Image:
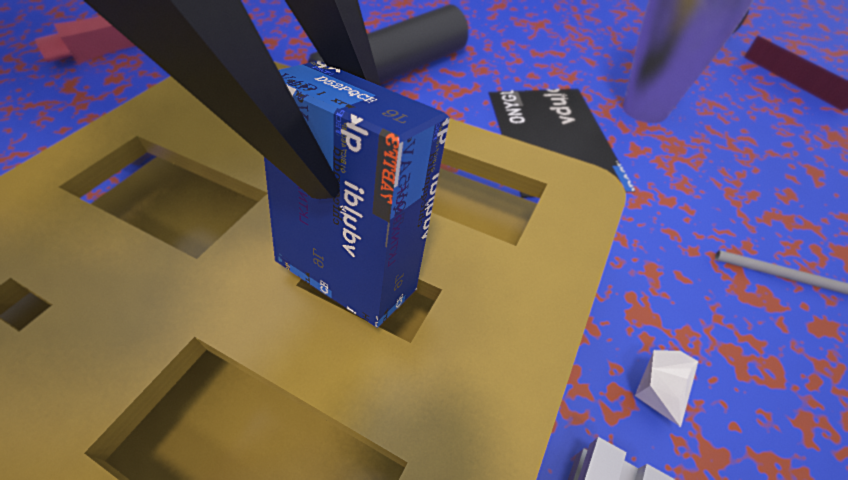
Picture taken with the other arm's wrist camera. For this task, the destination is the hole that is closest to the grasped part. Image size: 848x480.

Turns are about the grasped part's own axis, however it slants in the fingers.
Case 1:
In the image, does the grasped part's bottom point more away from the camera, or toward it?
Away
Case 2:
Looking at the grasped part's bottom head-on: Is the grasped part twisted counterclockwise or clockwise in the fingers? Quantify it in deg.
Counterclockwise, 16°
